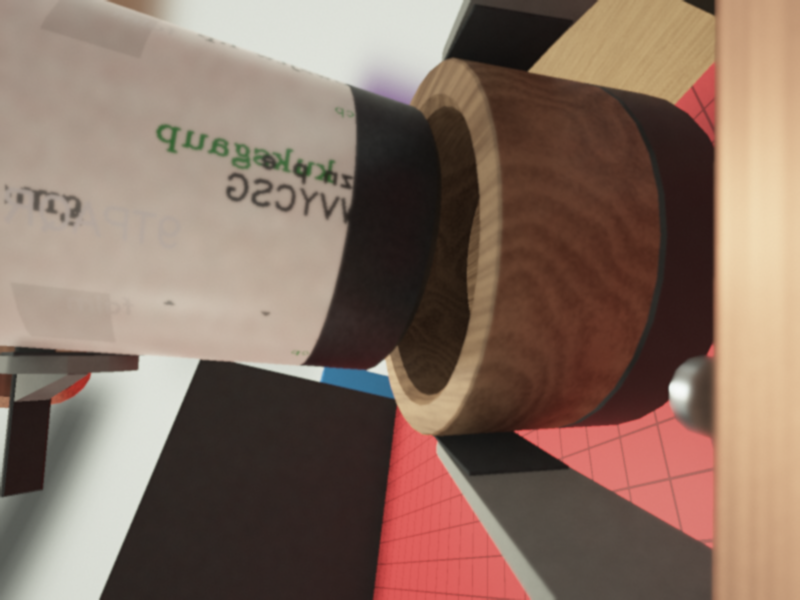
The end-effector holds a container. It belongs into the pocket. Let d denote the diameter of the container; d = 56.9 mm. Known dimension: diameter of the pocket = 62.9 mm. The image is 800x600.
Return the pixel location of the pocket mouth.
(415, 254)
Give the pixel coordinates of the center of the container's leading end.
(382, 242)
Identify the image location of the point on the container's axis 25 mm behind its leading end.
(267, 219)
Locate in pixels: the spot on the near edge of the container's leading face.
(435, 246)
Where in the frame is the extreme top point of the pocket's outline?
(424, 110)
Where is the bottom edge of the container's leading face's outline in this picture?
(363, 357)
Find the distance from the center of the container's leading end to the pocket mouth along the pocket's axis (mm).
8 mm
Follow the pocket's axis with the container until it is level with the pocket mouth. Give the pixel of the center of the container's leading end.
(415, 244)
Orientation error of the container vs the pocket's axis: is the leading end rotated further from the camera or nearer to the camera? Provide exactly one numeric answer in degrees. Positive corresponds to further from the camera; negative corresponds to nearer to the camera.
7
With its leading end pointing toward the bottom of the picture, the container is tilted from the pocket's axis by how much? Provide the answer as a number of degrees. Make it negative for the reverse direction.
7
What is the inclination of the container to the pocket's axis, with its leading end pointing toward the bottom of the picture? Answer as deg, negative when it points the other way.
7
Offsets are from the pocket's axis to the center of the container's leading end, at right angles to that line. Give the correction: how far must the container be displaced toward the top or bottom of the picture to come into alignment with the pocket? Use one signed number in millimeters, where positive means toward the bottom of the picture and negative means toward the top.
+2 mm
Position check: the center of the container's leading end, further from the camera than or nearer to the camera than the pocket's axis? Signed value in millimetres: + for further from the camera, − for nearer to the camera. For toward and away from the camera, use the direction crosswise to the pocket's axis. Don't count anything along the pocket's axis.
1
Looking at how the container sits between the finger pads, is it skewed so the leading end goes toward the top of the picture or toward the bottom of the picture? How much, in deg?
down, 5 degrees
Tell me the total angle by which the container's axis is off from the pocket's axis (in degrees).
10 degrees
